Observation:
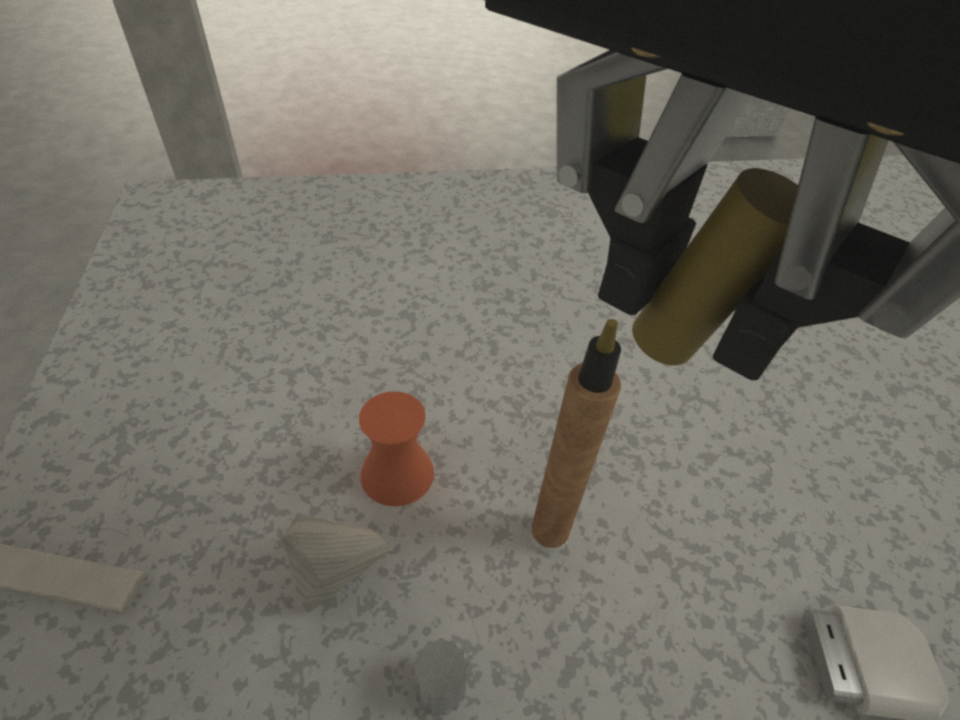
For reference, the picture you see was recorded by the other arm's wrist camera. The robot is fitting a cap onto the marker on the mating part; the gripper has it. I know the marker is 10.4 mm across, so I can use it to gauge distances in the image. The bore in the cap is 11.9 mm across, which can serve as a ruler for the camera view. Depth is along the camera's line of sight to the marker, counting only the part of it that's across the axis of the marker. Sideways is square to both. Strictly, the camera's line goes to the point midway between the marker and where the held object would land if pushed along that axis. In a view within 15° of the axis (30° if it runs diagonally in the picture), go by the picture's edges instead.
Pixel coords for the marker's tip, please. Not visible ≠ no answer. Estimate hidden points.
(612, 322)

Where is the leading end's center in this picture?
(662, 338)

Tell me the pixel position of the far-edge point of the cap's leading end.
(669, 317)

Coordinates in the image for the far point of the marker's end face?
(613, 319)

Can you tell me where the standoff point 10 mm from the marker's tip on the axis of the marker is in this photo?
(620, 294)

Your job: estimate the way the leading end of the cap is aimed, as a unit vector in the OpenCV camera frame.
[-0.23, 0.56, 0.79]

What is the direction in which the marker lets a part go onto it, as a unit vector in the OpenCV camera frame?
[-0.05, 0.69, 0.73]

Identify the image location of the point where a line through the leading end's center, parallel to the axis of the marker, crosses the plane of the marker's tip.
(649, 371)

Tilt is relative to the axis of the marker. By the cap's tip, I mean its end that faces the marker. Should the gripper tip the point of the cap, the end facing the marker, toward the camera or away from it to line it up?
Toward the camera

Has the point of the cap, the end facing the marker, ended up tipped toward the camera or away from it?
Away from it

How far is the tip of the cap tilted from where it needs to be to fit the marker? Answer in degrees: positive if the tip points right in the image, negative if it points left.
-13°

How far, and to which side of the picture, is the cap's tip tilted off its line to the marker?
13° to the left

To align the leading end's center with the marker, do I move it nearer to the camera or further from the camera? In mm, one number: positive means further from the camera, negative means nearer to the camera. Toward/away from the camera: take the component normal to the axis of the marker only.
13.7

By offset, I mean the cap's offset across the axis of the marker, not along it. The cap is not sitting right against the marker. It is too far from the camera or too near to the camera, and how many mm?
Too near to the camera, by 13.7 mm.

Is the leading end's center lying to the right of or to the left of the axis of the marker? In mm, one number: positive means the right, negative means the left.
13.2

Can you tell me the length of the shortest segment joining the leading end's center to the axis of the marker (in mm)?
19.0
